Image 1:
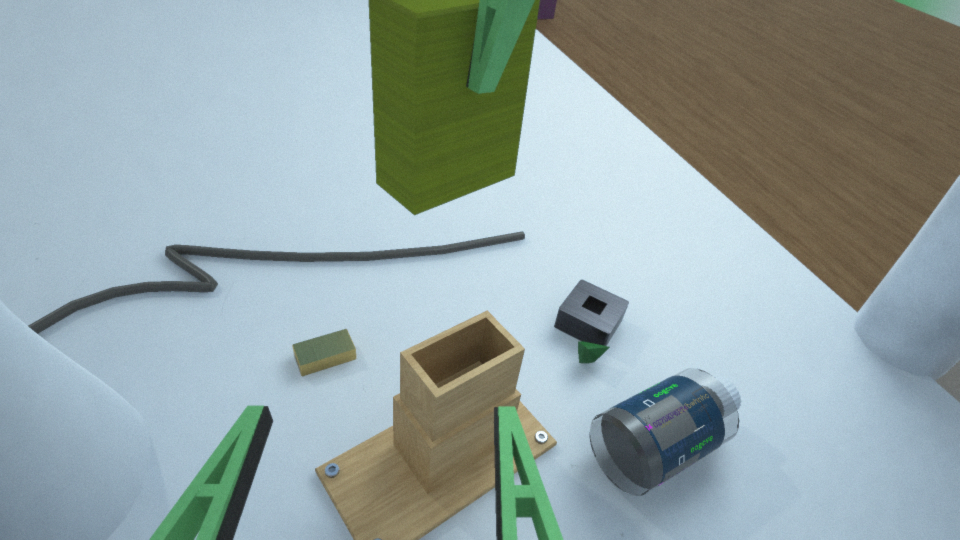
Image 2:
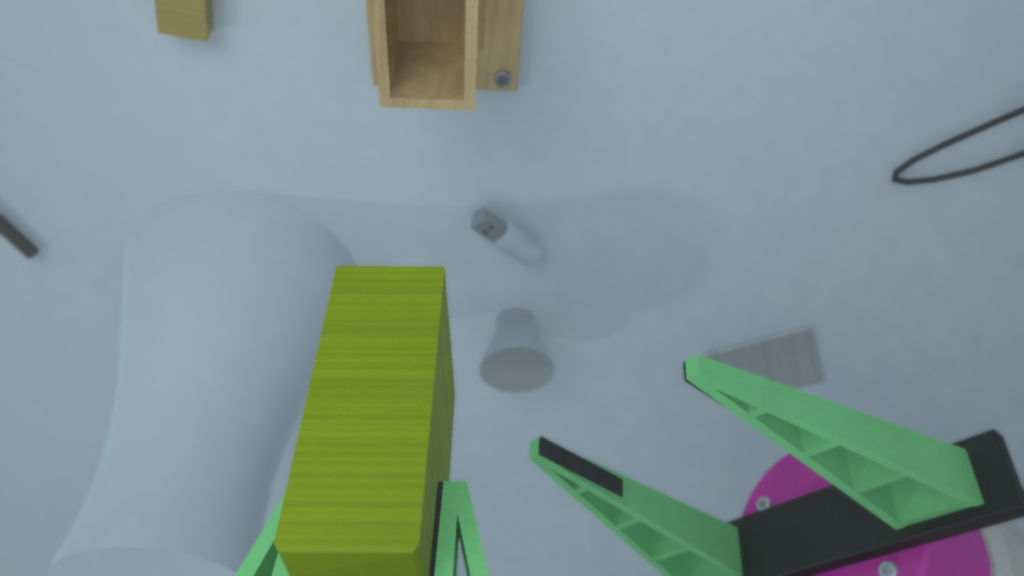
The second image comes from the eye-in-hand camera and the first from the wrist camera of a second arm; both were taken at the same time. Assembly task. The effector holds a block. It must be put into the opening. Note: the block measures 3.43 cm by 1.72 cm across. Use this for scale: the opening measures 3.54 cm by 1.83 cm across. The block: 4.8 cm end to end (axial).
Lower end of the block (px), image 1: [447, 181]
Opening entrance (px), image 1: [463, 350]
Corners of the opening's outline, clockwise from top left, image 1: [410, 354], [486, 317], [514, 346], [438, 388]
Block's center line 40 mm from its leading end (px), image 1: [455, 31]
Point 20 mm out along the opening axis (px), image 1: [468, 314]
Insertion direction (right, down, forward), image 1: [-0.10, 0.74, 0.67]
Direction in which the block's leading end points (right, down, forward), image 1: [-0.08, 0.75, 0.65]
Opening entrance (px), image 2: [425, 33]
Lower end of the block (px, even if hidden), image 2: [401, 332]
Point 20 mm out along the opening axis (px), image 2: [420, 80]
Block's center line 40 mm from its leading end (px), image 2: [372, 549]
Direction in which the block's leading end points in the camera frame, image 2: [0.00, -0.73, 0.69]
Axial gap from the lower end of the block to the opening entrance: 79.9 mm
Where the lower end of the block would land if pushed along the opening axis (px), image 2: [426, 83]
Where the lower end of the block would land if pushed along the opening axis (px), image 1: [434, 365]

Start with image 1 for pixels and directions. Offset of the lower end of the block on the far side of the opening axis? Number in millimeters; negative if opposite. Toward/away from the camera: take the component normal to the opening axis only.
-8.3

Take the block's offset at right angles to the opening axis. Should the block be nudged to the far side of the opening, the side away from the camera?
Yes

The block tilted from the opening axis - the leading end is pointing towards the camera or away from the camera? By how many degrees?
Towards, 1°

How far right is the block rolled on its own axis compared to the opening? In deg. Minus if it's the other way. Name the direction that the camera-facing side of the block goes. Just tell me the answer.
+3

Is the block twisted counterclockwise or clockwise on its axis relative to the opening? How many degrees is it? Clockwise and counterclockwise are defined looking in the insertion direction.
Counterclockwise, 3°
